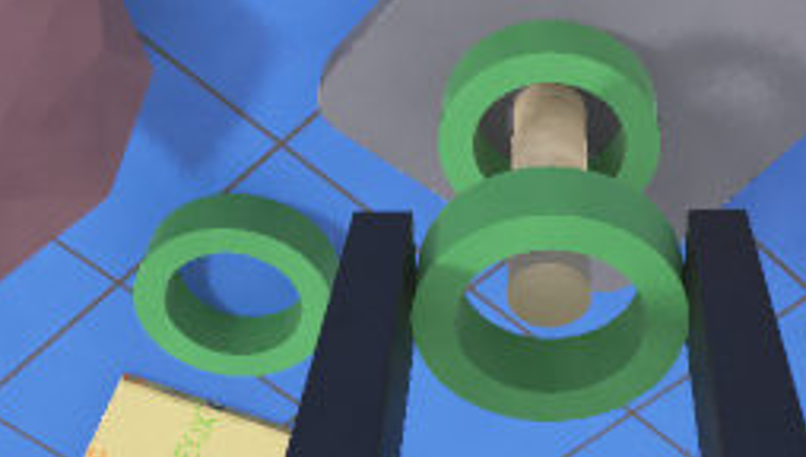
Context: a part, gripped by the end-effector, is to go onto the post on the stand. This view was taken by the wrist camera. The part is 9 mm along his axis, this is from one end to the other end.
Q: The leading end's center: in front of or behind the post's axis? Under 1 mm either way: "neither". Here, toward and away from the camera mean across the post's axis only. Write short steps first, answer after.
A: Leading end at (550,270), post at (549,296)
Gap along the axis ≈ 1.0 mm
Pushed straight on, it lands at (550,264)
Its miss has a component of 31.3 px toward the viewer
Scale that way ≈ 6.45 px/mm
Offset = 31.3 / 6.45 = 4.9 mm
Answer: in front
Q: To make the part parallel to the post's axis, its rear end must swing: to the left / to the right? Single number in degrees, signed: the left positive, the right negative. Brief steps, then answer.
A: Leading end at (550,270)
10 mm back along its center line: (550,331)
If it were straight, that would be at (550,331)
The difference has a component of 0.0 px to the right
At about 9.11 px/mm, that's 0.0 / 9.11 = 0.0 mm
Its rear end leans asin(0.0 / 10) = 0° that way
Answer: 0
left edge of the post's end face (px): (506,296)
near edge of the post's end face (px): (549,263)
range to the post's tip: 16.0 cm
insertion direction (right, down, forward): [-0.02, -0.51, 0.86]
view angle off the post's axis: 42°
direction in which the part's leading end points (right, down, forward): [-0.02, -0.51, 0.86]
